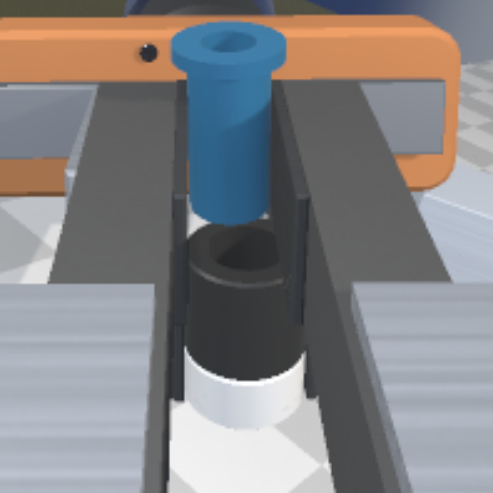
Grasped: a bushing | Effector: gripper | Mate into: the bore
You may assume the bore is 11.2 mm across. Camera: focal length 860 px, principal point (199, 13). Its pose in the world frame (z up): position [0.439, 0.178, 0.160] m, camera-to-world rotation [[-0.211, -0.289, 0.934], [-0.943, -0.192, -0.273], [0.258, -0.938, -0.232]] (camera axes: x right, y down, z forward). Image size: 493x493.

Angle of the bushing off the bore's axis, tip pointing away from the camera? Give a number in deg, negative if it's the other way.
3

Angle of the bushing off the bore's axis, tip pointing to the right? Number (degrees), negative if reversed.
1

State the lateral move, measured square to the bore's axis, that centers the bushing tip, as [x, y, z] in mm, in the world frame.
[2.4, -3.0, 0.8]

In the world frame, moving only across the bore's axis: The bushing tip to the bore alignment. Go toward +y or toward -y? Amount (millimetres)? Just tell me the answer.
3.0 mm -y

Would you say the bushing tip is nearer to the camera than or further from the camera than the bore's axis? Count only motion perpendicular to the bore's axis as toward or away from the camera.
nearer
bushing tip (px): (230, 202)
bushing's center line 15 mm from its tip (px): (228, 100)
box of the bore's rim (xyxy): [207, 226, 286, 270]
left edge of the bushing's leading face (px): (189, 201)
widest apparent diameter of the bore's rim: 79 px
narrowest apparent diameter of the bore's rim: 44 px
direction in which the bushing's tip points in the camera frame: [0.02, 0.94, 0.34]
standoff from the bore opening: 9.0 mm
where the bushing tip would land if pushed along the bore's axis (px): (229, 260)
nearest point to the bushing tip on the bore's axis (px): (247, 190)
